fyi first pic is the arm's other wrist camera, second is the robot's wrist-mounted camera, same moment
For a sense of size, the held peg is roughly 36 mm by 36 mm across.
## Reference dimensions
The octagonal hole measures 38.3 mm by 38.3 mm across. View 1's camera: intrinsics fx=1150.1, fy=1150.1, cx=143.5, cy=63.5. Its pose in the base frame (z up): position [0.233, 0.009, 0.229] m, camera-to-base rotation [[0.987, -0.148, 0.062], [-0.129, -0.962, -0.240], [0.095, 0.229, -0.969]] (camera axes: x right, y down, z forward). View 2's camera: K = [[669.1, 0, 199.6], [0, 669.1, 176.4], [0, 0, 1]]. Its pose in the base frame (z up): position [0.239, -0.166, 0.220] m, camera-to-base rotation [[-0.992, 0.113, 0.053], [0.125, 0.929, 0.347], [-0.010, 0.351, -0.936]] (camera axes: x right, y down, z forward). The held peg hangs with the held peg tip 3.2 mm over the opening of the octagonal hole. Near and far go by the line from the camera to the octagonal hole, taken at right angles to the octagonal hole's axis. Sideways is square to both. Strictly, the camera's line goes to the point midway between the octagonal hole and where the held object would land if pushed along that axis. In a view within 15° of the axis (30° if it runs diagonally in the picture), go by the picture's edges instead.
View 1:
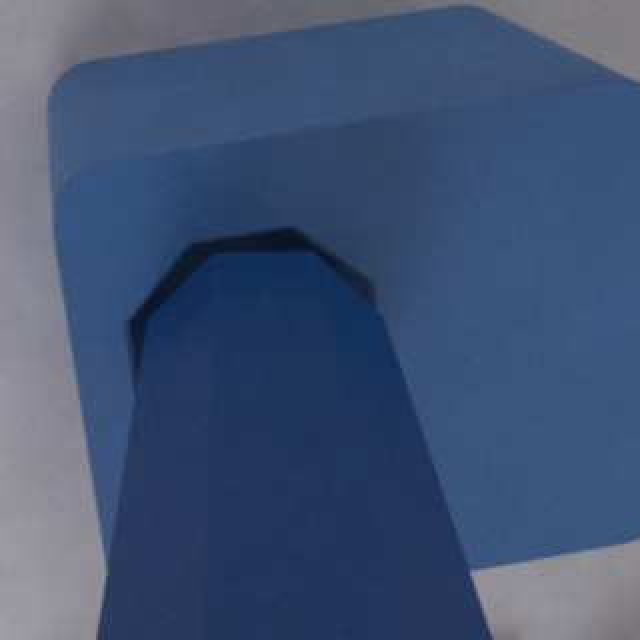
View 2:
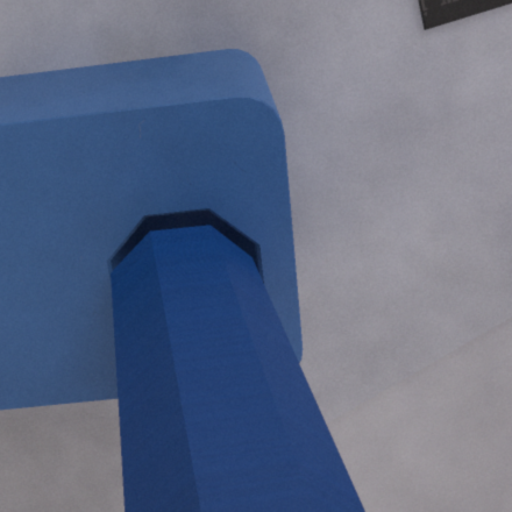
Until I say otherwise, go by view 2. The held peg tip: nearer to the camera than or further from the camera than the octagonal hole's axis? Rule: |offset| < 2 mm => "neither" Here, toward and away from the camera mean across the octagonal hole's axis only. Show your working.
View 2: leading end at (182,287), octagonal hole at (187,281)
View 1: leading end at (265,359), octagonal hole at (255,350)
Let g be the gap along the axis, d the offset away from view 2's camera, and s the offset to the right in view 2
s ≈ -0.9 mm
In view 2 it looks 1.7 mm out along the axis: 0.49 g + 0.87 d = 1.7
In view 1 it looks 1.8 mm out along the axis: 0.49 g - 0.79 d - 0.36 s = 1.8
Solving: g = 3.2 mm, d = 0.1 mm
=> neither

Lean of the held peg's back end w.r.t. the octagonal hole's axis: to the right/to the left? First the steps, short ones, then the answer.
Leading end at (182,287)
50 mm back along its center line: (216,429)
If it were straight, that would be at (173,422)
The difference has a component of 43.5 px to the right
At about 5.28 px/mm, that's 43.5 / 5.28 = 8.2 mm
Its back end leans asin(8.2 / 50) = 9° that way, so its leading end points to the left
=> Right

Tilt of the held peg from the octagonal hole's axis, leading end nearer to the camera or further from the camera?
Nearer
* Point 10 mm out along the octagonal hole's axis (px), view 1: (268,381)
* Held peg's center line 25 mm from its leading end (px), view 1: (272,440)
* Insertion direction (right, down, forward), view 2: [0.01, -0.35, 0.94]
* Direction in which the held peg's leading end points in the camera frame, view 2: [-0.15, -0.39, 0.91]
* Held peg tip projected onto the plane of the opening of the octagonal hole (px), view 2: (183,281)
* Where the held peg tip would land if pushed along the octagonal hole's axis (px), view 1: (261,349)
